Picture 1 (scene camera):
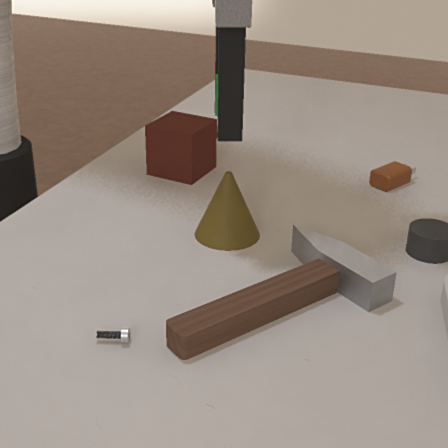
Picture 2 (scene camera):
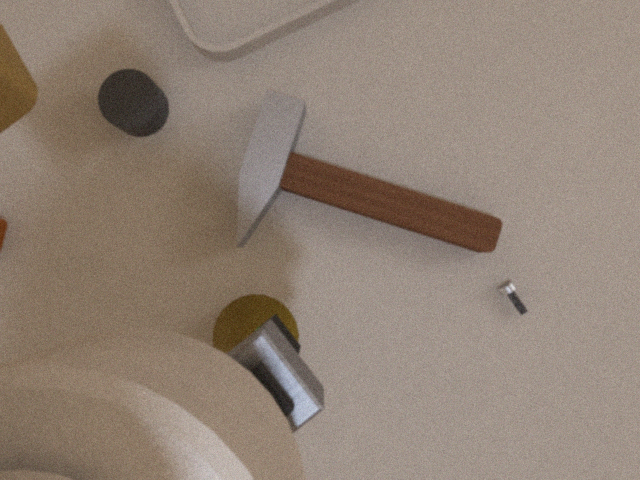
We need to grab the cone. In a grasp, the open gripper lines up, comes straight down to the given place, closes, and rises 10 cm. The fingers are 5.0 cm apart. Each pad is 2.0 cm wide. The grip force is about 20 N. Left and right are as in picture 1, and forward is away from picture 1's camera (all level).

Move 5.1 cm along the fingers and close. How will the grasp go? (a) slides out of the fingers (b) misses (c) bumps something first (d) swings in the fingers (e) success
e
